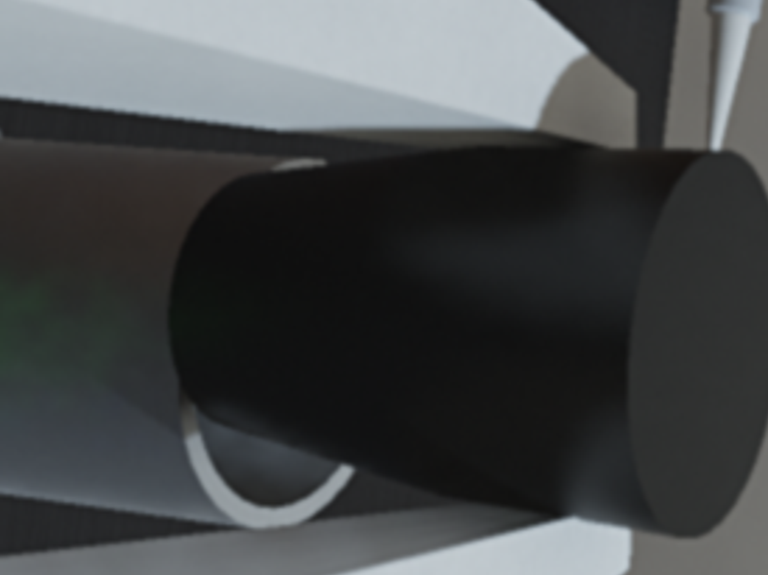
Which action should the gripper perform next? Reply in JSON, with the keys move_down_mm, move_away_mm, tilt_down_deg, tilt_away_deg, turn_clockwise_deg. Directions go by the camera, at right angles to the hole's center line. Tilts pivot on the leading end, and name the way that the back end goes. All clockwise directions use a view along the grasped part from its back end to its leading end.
{"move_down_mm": 2.6, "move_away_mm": 6.2, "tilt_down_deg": 0, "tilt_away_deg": 1, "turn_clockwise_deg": 0}
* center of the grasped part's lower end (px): (253, 299)
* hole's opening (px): (297, 343)
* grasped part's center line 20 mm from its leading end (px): (522, 325)
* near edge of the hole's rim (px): (194, 334)
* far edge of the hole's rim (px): (385, 350)
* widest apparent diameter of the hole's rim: 332 px
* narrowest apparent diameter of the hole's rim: 190 px
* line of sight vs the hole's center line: 56°
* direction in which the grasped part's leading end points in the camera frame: [-0.95, -0.06, 0.32]
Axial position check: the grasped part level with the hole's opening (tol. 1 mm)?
yes
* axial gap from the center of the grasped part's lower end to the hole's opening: 0.3 mm
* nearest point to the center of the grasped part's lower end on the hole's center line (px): (301, 343)
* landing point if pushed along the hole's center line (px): (249, 299)
